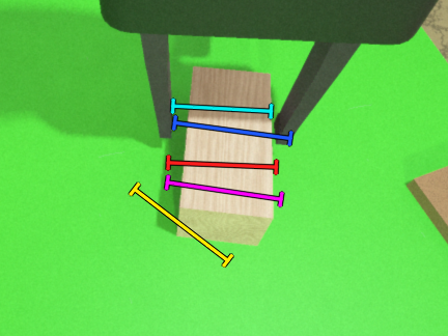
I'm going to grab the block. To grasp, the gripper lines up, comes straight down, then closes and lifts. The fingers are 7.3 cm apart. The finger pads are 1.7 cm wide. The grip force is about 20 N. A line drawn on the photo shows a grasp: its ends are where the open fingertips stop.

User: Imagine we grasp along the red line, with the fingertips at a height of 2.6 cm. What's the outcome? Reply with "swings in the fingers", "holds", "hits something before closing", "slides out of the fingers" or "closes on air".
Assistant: holds
